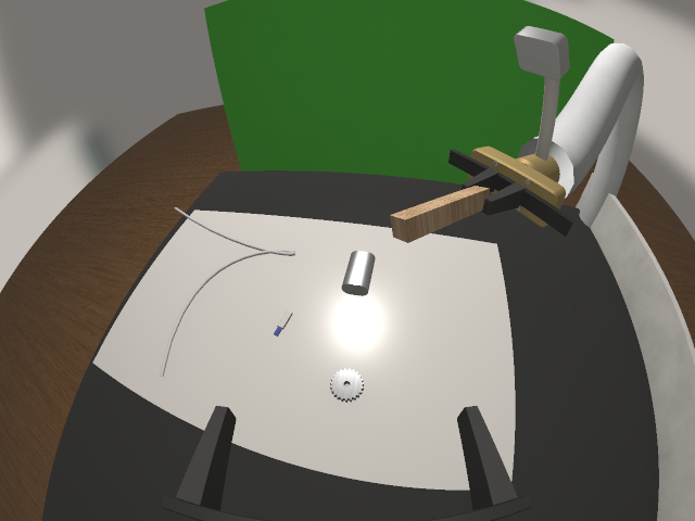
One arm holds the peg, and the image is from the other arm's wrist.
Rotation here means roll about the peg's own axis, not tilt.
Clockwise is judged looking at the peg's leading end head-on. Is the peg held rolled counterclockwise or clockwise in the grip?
Counterclockwise
